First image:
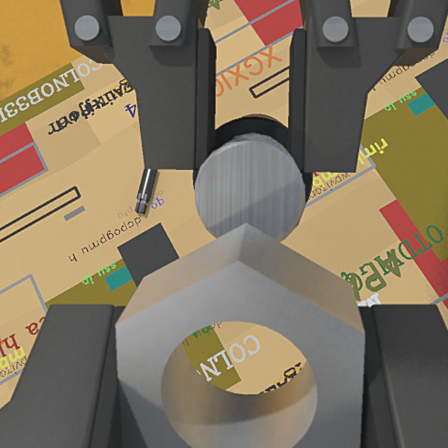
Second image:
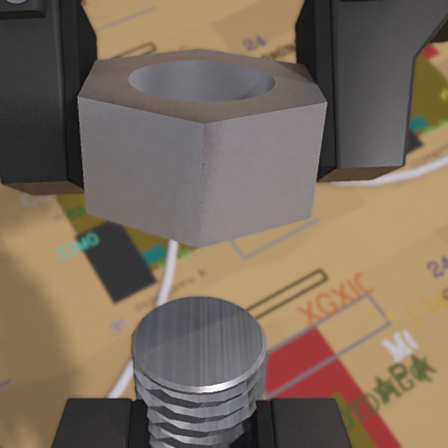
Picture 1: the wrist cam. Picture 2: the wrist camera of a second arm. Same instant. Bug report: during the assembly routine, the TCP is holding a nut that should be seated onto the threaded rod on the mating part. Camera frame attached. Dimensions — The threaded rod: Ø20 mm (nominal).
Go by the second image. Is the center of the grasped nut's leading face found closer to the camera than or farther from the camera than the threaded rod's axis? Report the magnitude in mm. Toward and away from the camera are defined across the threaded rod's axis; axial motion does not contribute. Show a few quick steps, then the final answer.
Leading end at x=198, y=189, threaded rod at x=198, y=337
Gap along the axis ≈ 11.9 mm
Pushed straight on, it lands at x=198, y=250
Its miss has a component of 86.1 px farther from the camera
Scale that way ≈ 4.21 px/mm
Offset = 86.1 / 4.21 = 20.5 mm
Final answer: farther, 20.5 mm
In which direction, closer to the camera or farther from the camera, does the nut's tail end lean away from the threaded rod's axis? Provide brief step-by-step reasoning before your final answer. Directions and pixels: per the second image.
If it were straight, the nut would be seen about 59° from end-on
It's seen about 65° from end-on
Its tail end leans 65 - 59 = 6° farther from the camera, so its leading end points closer to the camera
Final answer: farther
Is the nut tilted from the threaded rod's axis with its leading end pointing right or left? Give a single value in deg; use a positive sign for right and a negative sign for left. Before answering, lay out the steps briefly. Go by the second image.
Leading end at x=198, y=189
10 mm back along its center line: x=200, y=127
If it were straight, that would be at x=197, y=130
The difference has a component of 2.3 px right
At about 6.86 px/mm, that's 2.3 / 6.86 = 0.3 mm
Its tail end leans asin(0.3 / 10) = 2° that way, so its leading end points left
Final answer: -2
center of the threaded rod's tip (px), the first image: x=249, y=196
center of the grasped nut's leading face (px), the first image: x=246, y=335
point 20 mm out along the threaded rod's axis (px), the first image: x=246, y=215
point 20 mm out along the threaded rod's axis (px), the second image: x=198, y=220
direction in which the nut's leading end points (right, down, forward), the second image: [-0.02, 0.84, 0.54]
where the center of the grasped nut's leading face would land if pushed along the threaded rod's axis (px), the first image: x=247, y=311
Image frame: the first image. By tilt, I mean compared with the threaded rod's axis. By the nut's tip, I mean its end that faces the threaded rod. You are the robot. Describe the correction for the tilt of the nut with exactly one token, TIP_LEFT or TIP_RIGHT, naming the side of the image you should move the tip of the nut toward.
TIP_LEFT
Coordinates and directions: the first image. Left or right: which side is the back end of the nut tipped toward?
Left
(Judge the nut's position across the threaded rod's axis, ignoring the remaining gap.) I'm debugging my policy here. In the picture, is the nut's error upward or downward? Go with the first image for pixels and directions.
Downward
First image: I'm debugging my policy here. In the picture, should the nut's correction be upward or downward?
Upward
